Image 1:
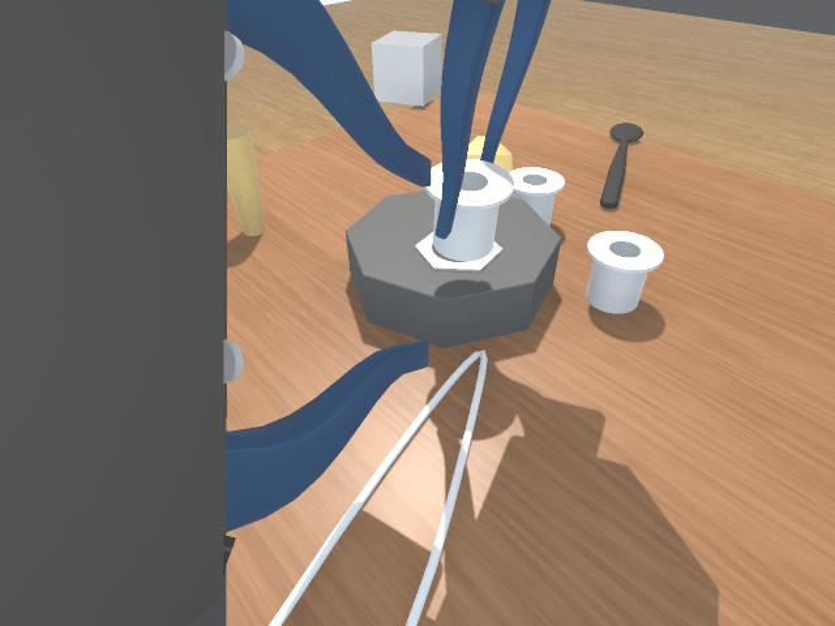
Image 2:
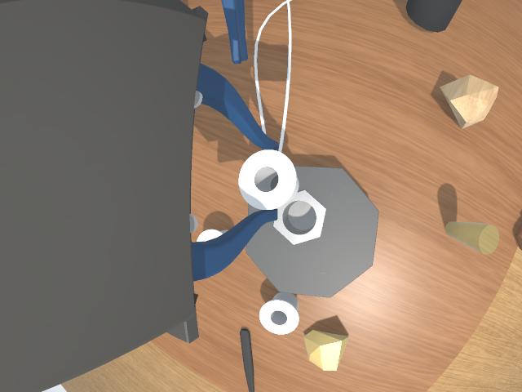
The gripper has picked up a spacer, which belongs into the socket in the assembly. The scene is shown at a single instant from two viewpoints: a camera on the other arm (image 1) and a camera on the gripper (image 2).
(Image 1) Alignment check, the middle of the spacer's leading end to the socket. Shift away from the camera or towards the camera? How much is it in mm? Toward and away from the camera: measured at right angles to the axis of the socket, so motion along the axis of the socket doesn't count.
away, 27.6 mm
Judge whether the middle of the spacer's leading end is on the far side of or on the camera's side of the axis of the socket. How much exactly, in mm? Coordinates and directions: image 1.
camera's side, 27.6 mm
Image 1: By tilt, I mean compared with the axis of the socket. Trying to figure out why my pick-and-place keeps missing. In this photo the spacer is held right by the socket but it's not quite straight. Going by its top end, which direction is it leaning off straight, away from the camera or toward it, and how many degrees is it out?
Toward the camera, 5°
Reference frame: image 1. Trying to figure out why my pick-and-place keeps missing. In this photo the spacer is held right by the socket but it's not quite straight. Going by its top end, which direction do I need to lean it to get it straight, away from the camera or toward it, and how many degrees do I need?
Away from the camera, 5°
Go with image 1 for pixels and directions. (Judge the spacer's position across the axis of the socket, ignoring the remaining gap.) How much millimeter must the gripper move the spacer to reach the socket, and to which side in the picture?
2.1 mm to the left
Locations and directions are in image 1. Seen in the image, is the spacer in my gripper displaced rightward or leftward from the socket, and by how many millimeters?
Rightward, 2.1 mm
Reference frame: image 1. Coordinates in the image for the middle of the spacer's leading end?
[463, 242]
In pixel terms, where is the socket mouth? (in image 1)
[458, 247]
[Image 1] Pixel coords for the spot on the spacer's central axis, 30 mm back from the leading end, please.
[468, 184]
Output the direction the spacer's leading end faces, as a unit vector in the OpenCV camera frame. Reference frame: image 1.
[-0.01, 0.71, 0.71]
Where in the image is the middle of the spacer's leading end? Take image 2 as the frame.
[280, 185]
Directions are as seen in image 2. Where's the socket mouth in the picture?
[299, 217]
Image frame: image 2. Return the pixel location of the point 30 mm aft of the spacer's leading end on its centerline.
[267, 179]
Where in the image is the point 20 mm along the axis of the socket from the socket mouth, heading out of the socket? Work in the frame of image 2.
[295, 220]
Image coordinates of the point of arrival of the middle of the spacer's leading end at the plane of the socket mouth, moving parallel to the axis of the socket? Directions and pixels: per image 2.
[285, 186]
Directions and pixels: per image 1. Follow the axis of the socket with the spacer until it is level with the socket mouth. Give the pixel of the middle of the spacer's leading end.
[461, 278]
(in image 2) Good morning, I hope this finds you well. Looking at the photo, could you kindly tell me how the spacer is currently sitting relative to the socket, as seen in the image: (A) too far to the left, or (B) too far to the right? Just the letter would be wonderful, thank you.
A
